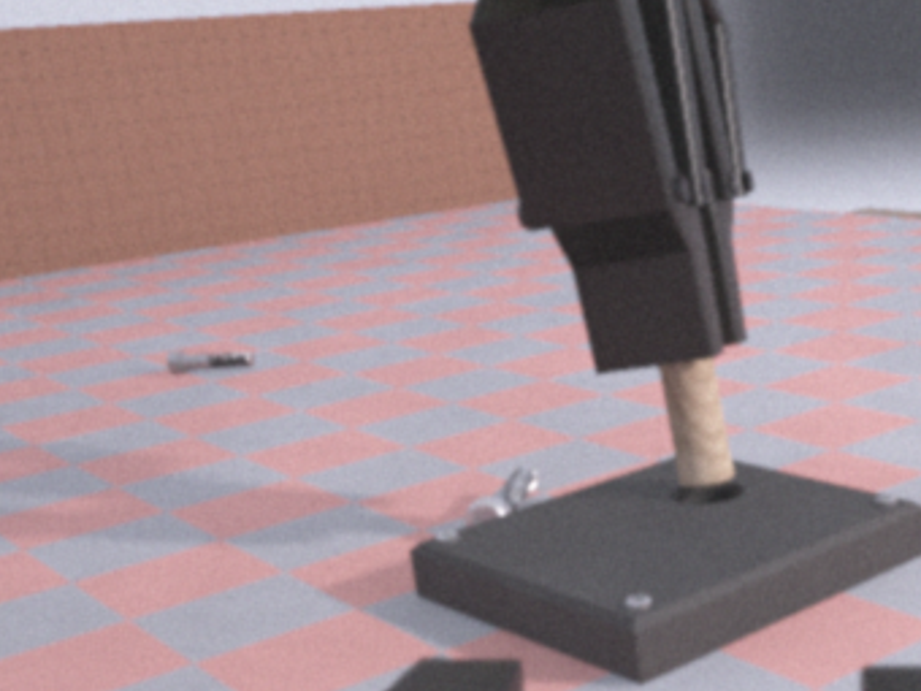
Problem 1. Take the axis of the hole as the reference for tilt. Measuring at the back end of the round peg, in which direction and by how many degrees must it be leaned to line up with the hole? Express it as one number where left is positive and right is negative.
-5°
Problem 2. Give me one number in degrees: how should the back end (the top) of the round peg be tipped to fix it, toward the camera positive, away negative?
+7°
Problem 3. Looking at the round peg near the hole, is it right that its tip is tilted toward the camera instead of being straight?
Yes
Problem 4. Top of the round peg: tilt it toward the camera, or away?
Toward
